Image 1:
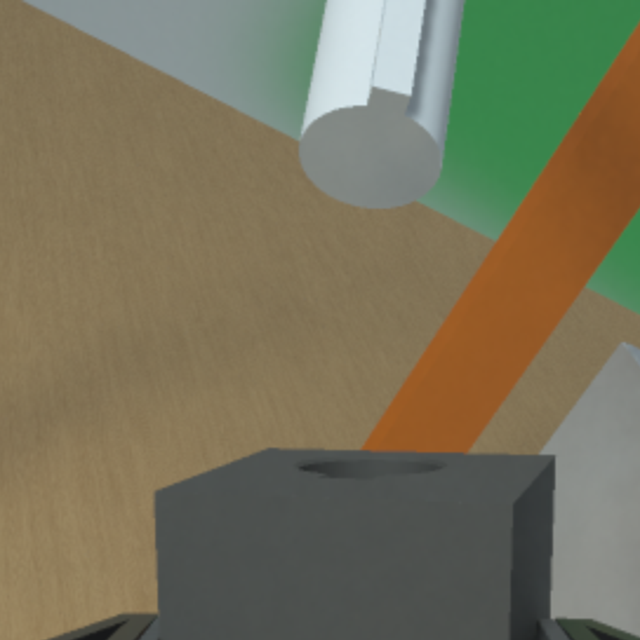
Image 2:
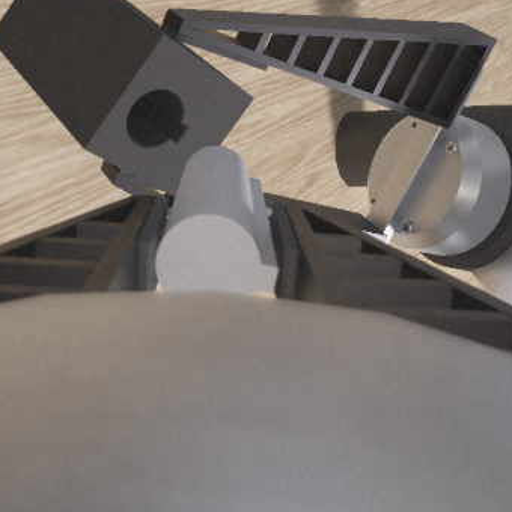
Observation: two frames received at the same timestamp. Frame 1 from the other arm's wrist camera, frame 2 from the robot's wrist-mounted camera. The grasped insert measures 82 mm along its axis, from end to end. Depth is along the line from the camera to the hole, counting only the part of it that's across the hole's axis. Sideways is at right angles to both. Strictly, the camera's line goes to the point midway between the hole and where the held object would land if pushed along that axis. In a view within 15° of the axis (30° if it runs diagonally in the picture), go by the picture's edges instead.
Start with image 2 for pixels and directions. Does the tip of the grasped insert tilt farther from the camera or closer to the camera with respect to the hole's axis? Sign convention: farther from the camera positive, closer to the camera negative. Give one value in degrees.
37
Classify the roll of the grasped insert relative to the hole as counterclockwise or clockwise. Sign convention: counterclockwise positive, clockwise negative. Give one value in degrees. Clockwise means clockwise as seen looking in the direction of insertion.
24
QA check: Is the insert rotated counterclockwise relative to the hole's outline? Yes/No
Yes
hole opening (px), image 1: [370, 464]
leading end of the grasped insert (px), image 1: [369, 159]
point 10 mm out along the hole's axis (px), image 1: [370, 379]
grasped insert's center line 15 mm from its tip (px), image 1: [386, 59]
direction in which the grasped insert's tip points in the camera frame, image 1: [-0.14, 0.91, -0.39]
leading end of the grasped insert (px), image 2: [215, 178]
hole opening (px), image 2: [155, 118]
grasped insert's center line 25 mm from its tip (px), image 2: [214, 196]
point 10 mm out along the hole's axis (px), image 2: [171, 134]
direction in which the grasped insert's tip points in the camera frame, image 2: [0.04, -0.19, 0.98]
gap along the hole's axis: 34.3 mm
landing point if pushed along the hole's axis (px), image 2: [154, 118]
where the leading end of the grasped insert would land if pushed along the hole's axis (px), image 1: [369, 464]
